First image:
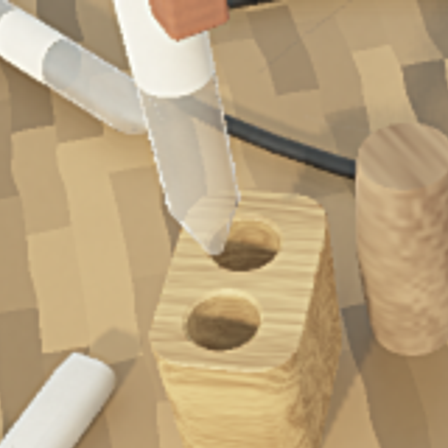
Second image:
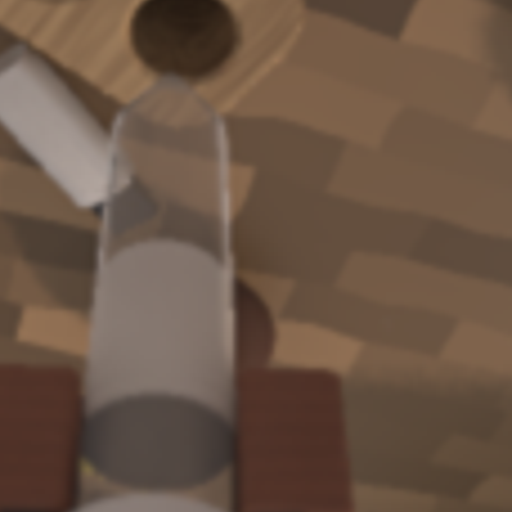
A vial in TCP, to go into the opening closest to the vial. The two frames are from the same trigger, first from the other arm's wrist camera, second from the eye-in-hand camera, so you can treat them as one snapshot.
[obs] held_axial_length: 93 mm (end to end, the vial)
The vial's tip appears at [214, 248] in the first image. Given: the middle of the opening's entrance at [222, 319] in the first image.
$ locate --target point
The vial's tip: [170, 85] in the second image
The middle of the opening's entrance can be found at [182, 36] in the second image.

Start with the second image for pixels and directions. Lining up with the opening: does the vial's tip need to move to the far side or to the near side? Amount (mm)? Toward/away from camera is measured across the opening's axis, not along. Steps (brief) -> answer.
The second image: tip at [170, 85], opening at [182, 36]
The first image: tip at [214, 248], opening at [222, 319]
Let g be the gap along the axis, d the offset away from the second image's camera, and s the offset to the right in the second image
s ≈ -1.7 mm
In the second image it looks 7.4 mm out along the axis: 0.48 g + 0.88 d + 0.01 s = 7.4
In the first image it looks 15.5 mm out along the axis: 0.7 g - 0.19 d - 0.69 s = 15.5
Solving: g = 19.8 mm, d = -2.4 mm
So: Far side, 2.4 mm

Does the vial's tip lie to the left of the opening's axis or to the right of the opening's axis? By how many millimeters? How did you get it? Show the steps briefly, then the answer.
Tip at [170, 85], opening at [182, 36]
Gap along the axis ≈ 19.8 mm
Pushed straight in, it lands at [172, 23]
Its miss has a component of 10.6 px left
Scale that way ≈ 6.08 px/mm
Offset = 10.6 / 6.08 = 1.7 mm
So: Left, 1.7 mm

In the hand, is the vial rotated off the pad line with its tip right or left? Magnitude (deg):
0°
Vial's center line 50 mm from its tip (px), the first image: [169, 51]
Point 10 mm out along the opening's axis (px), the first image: [215, 289]
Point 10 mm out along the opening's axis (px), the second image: [182, 66]
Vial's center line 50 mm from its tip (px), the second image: [162, 316]
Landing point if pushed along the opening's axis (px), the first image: [228, 310]
